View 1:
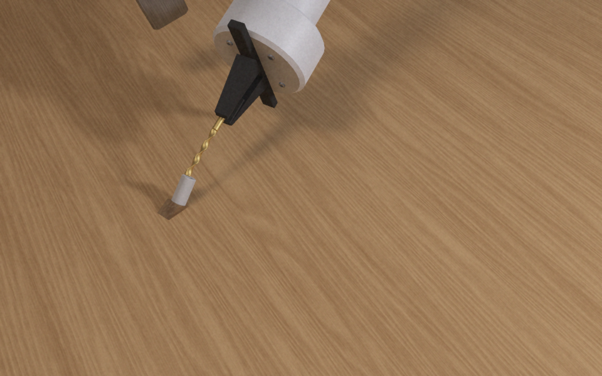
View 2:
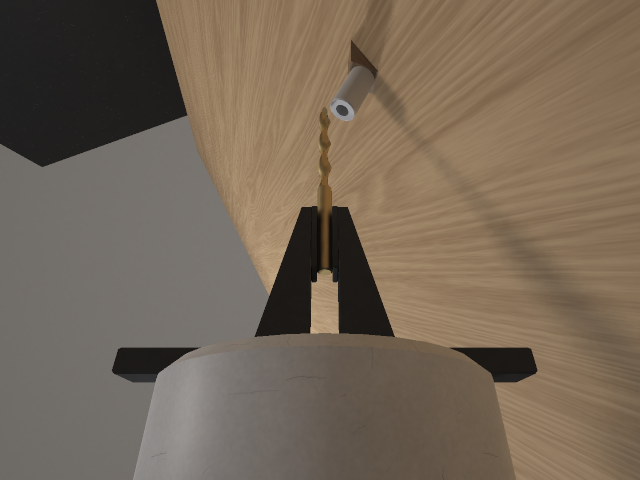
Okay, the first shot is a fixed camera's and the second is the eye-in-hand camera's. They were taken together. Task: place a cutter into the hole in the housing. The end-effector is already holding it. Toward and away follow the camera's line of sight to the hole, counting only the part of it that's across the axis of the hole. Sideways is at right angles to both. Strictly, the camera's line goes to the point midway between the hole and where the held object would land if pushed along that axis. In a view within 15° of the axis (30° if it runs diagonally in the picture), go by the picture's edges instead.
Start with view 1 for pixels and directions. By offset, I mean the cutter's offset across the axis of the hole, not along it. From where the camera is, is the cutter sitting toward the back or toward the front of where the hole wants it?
front
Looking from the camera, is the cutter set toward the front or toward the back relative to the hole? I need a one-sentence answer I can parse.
It is set toward the front.
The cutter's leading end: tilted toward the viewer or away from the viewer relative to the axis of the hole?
toward
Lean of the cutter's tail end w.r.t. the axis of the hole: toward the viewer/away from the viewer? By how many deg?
away, 24°
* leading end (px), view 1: (187, 175)
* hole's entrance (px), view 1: (189, 177)
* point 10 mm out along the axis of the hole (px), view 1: (194, 163)
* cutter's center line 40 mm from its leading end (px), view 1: (217, 126)
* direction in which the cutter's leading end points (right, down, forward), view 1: [-0.46, 0.84, -0.29]
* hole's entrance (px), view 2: (342, 110)
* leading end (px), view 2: (324, 112)
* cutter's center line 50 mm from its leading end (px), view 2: (324, 223)
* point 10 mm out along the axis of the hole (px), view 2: (330, 129)
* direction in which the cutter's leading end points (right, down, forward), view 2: [0.00, -0.85, 0.53]
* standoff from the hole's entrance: 1.8 mm
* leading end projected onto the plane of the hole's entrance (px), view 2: (326, 108)
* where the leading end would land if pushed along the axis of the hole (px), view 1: (185, 177)
